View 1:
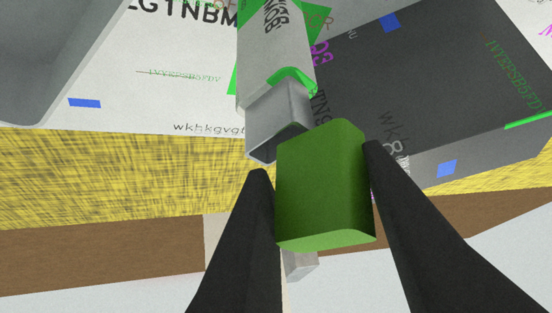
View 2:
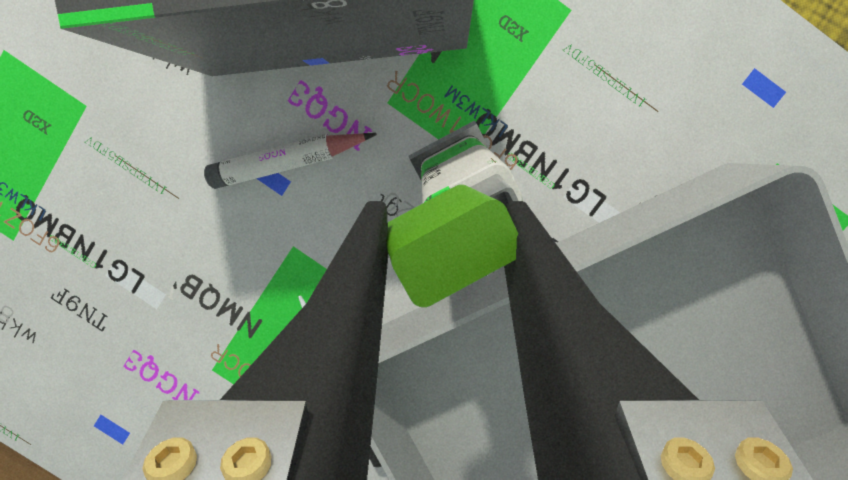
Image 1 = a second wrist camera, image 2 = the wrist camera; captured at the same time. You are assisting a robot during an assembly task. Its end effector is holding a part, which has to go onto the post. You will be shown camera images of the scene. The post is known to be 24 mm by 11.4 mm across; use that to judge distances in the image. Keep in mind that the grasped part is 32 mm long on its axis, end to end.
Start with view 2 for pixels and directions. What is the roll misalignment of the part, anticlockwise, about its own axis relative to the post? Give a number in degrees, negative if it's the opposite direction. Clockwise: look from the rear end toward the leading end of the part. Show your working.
Across its leading end, its midline runs from (391, 249) to (477, 203)
Matched to the post, that would run from (391, 250) to (477, 202)
So it's rolled about 1° clockwise
So: -1
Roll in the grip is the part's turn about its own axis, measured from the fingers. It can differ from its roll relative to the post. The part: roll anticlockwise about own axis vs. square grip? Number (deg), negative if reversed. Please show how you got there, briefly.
Across its leading end, its midline runs from (391, 249) to (477, 203)
Square in the fingers, that would run from (385, 227) to (482, 225)
So it's rolled about 27° anticlockwise
So: 27
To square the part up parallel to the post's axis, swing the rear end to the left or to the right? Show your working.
Leading end at (434, 226)
30 mm back along its center line: (456, 251)
If it were straight, that would be at (438, 264)
The difference has a component of 19.9 px to the right
At about 4.59 px/mm, that's 19.9 / 4.59 = 4.3 mm
Its rear end leans asin(4.3 / 30) = 8° that way, so its leading end points to the left
So: left
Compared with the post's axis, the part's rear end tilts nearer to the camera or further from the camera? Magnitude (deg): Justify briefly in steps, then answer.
If it were straight, the part would be seen about 16° from end-on
It's seen about 14° from end-on
Its rear end leans 16 - 14 = 2° nearer to the camera, so its leading end points further from the camera
So: nearer, 2°
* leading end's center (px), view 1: (318, 141)
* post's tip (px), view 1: (279, 145)
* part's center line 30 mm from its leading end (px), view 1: (322, 234)
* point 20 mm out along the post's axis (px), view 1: (283, 199)
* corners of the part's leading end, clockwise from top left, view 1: (272, 146), (341, 114), (368, 135), (300, 162)
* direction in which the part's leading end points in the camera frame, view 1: [0.03, -0.87, 0.49]
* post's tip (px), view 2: (481, 222)
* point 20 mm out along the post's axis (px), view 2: (491, 244)
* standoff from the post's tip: 2.3 mm
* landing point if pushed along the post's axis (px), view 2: (434, 224)
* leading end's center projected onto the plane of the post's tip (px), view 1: (317, 135)
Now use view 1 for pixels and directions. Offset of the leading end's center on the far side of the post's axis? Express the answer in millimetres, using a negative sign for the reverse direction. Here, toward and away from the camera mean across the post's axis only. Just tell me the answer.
-2.5
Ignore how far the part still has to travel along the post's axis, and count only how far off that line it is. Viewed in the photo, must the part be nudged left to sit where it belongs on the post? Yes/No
Yes
